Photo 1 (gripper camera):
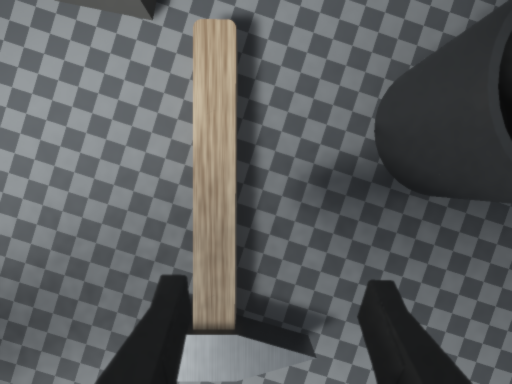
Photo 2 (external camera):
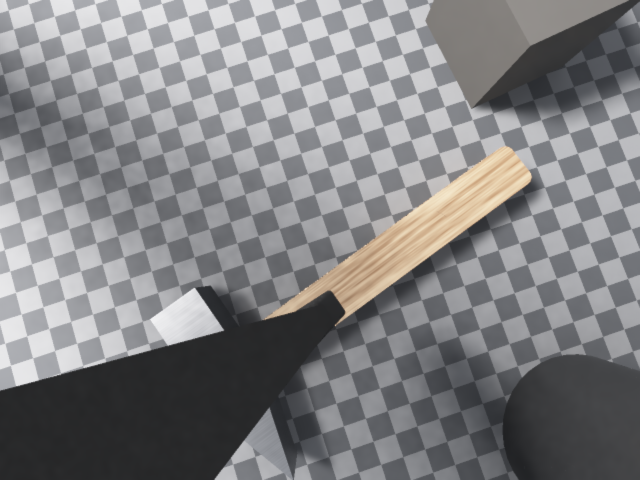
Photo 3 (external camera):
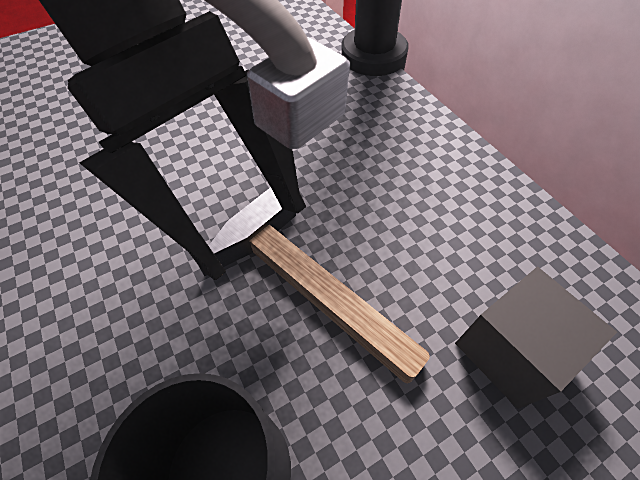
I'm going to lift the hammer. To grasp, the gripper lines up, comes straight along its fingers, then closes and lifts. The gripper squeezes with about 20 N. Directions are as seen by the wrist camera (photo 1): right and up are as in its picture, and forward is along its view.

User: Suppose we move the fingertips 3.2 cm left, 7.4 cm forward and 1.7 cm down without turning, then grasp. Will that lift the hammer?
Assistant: Yes

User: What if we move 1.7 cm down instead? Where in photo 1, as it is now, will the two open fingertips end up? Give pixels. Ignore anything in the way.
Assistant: (189, 342) and (361, 346)

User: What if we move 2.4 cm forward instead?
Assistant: (201, 276) and (343, 280)
